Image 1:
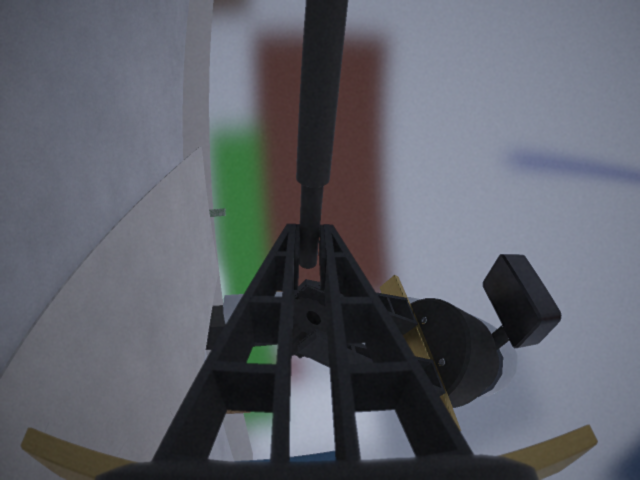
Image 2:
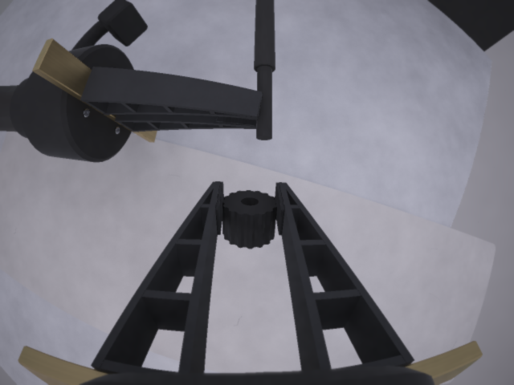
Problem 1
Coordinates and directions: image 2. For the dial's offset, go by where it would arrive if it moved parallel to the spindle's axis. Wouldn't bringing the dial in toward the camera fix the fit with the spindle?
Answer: No
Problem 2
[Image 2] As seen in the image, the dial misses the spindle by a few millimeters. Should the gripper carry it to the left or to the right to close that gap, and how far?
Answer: To the right, 6.7 mm
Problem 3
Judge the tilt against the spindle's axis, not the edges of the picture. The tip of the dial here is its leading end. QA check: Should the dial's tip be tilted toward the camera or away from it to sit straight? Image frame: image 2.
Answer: The tip should be tilted 29° away from the camera.
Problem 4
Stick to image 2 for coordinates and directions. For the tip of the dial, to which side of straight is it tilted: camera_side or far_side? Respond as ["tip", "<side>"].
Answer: ["tip", "camera_side"]
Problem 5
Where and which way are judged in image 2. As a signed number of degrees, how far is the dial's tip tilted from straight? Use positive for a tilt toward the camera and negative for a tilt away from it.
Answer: +29°
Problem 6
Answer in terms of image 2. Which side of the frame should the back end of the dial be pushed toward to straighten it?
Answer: Right
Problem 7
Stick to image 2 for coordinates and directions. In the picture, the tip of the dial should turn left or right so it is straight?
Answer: left
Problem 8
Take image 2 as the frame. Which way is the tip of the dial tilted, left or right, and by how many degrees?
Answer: Right, 2 degrees
